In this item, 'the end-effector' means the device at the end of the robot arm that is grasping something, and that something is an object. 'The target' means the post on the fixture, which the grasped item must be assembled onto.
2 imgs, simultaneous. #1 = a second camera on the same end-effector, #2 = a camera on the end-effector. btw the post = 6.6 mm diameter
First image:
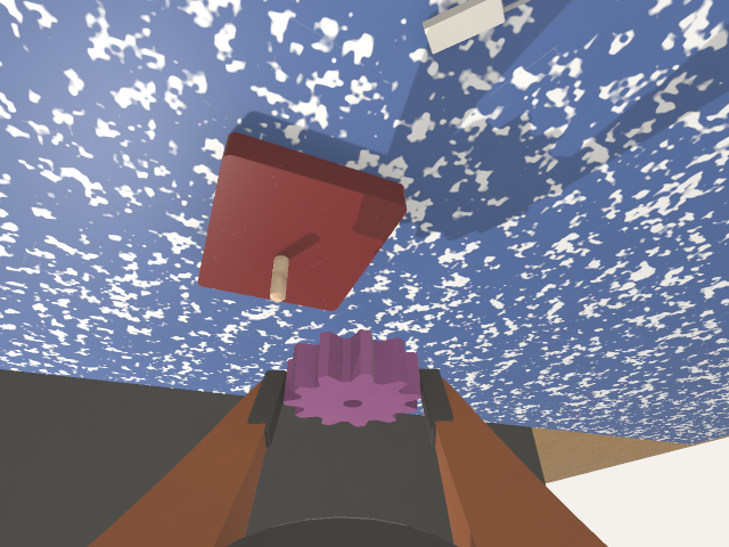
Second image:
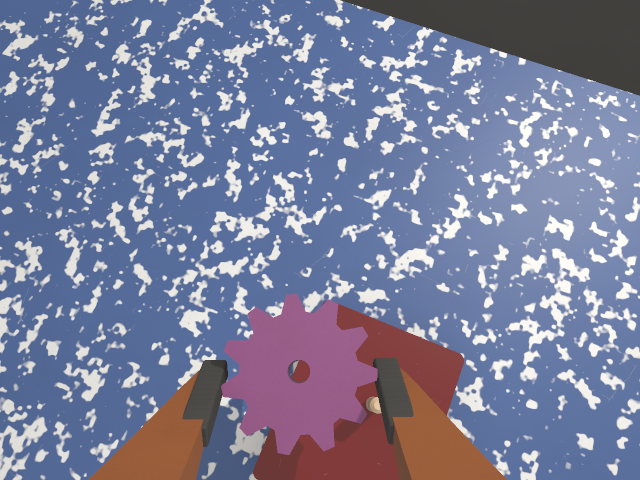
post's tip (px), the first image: (277, 300)
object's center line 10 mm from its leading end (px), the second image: (299, 371)
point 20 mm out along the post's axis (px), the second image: (384, 406)
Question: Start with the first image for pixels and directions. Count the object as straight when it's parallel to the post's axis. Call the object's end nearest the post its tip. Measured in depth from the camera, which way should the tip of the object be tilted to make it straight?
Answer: Toward the camera
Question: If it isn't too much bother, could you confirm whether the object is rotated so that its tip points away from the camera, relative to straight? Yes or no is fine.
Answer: Yes
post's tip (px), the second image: (378, 405)
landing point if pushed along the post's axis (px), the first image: (352, 314)
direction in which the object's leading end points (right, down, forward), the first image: [-0.01, -0.79, 0.62]
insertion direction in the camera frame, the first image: [-0.03, -0.81, 0.58]
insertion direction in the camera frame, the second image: [0.01, 0.28, 0.96]
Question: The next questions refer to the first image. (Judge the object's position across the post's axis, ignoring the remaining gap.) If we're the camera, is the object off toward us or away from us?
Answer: away from us
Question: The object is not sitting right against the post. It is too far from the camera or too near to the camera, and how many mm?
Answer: Too far from the camera, by 10 mm.
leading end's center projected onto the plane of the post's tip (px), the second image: (302, 373)
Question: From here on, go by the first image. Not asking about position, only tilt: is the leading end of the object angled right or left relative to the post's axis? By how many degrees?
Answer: 1° right
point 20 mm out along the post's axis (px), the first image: (272, 342)
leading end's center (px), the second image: (300, 371)
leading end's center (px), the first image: (353, 362)
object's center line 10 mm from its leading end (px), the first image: (353, 384)
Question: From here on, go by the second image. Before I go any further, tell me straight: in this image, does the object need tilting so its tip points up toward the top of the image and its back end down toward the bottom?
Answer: No
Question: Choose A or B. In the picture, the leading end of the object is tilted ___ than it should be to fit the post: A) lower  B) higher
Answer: B
